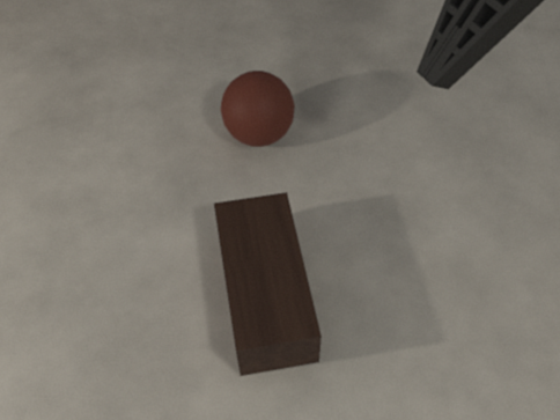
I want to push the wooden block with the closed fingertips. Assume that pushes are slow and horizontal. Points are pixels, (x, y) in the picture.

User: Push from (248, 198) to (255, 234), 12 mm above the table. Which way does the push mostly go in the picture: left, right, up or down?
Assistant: down

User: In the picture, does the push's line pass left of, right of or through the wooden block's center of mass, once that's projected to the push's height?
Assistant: Through it

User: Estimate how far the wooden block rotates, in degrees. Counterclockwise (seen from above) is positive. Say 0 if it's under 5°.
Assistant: 0
